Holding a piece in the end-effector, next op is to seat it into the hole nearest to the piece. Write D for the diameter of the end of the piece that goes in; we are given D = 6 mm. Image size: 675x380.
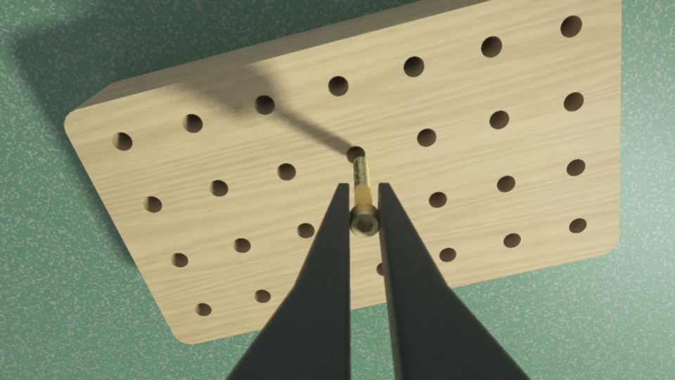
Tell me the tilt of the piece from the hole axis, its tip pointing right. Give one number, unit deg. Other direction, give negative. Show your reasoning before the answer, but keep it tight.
Tip at (361, 163)
30 mm back along its center line: (363, 200)
If it were straight, that would be at (367, 200)
The difference has a component of 4.6 px left
At about 3.06 px/mm, that's 4.6 / 3.06 = 1.5 mm
Its rear end leans asin(1.5 / 30) = 3° that way, so its tip points right
Answer: 3
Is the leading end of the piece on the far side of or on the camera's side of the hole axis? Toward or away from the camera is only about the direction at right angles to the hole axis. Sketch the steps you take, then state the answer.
Tip at (361, 163), hole at (355, 155)
Gap along the axis ≈ 6.2 mm
Pushed straight in, it lands at (359, 156)
Its miss has a component of 2.6 px away from the camera
Scale that way ≈ 2.35 px/mm
Offset = 2.6 / 2.35 = 1.1 mm
Answer: Far side
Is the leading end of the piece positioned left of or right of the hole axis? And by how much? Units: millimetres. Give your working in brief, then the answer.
Tip at (361, 163), hole at (355, 155)
Gap along the axis ≈ 6.2 mm
Pushed straight in, it lands at (359, 156)
Its miss has a component of 3.7 px right
Scale that way ≈ 2.56 px/mm
Offset = 3.7 / 2.56 = 1.4 mm
Answer: Right, 1.4 mm
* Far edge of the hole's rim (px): (357, 163)
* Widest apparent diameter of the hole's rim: 19 px
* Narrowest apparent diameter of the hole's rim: 18 px
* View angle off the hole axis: 23°
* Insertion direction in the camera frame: [-0.03, -0.45, 0.89]
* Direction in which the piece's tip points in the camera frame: [0.02, -0.46, 0.89]
